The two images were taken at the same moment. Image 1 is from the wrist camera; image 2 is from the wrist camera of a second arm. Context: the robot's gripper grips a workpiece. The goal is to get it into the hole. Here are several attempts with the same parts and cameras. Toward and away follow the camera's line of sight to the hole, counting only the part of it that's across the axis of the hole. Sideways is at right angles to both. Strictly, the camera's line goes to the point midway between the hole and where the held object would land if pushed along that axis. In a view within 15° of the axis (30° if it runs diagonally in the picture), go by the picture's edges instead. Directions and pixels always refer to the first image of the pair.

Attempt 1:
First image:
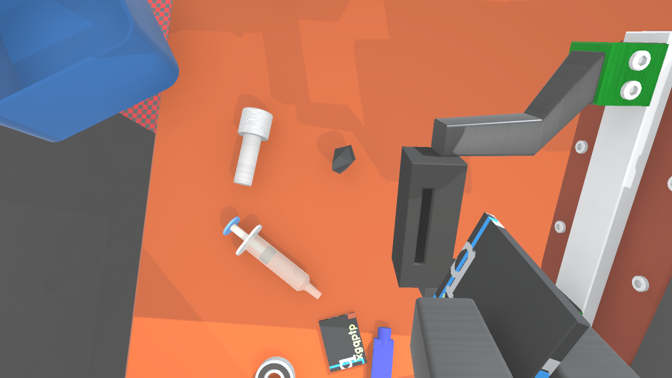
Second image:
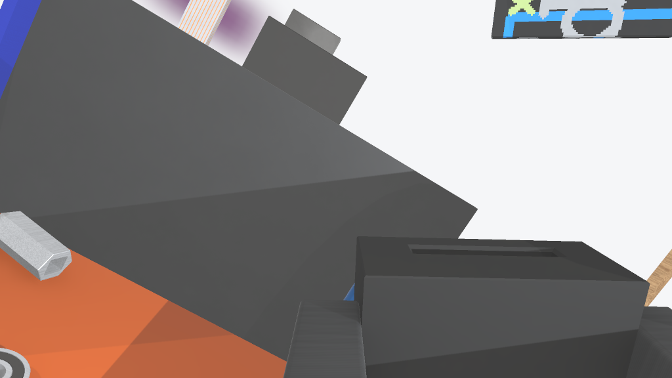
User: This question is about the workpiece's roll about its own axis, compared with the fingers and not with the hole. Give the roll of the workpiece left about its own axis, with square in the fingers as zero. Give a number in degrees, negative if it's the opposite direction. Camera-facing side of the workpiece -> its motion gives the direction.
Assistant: -21
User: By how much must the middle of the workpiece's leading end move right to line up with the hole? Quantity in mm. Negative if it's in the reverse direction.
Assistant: -4.1
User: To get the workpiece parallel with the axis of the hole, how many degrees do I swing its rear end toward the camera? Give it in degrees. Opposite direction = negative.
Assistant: 0
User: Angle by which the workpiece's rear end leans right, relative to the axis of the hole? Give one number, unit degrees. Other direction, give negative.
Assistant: 0
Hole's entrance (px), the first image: (423, 228)
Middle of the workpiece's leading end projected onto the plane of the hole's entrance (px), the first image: (424, 198)
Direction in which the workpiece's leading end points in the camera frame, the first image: [0.00, -0.36, 0.93]

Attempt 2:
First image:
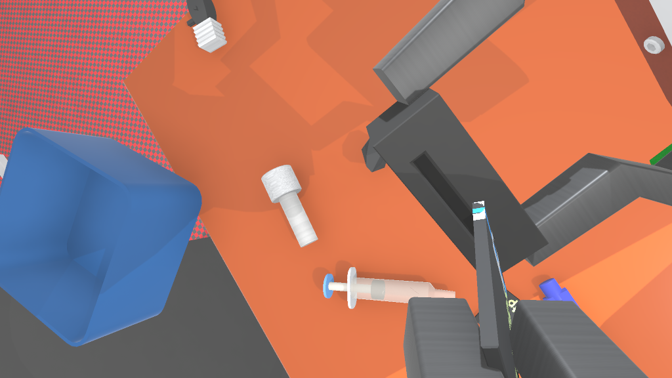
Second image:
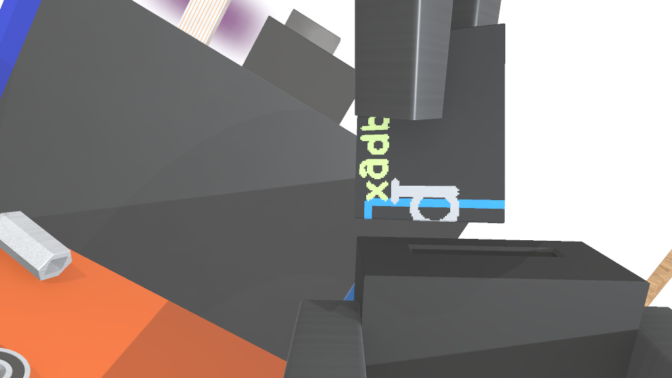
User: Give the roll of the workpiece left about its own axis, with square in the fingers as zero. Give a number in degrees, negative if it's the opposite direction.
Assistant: +24
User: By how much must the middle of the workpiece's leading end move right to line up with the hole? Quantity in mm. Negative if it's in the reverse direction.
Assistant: -0.5
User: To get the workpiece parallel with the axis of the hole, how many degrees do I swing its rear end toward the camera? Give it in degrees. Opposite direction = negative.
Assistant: 0
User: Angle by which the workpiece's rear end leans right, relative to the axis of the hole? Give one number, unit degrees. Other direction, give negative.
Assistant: -19
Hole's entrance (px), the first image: (454, 202)
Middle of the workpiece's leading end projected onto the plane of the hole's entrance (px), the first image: (481, 237)
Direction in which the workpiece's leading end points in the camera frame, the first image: [0.25, -0.53, 0.81]

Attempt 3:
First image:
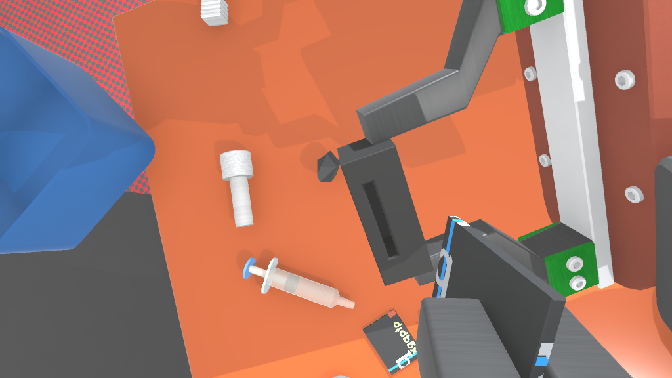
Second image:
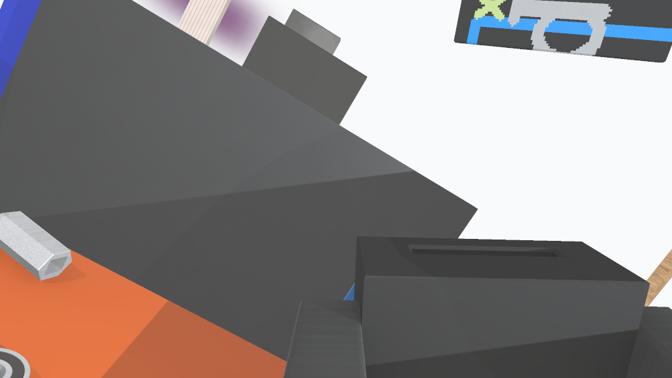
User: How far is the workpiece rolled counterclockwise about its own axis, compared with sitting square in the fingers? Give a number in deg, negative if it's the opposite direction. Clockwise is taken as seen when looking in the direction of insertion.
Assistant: -5
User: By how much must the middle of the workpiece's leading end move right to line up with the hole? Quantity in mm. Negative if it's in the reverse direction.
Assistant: -8.7
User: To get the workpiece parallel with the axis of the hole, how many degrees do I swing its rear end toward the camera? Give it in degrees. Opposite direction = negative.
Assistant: -3
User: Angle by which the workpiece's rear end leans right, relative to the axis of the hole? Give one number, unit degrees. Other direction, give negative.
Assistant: +7
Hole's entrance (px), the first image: (381, 221)
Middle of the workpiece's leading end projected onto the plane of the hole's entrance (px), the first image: (409, 209)
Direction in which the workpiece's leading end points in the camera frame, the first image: [-0.13, -0.26, 0.96]
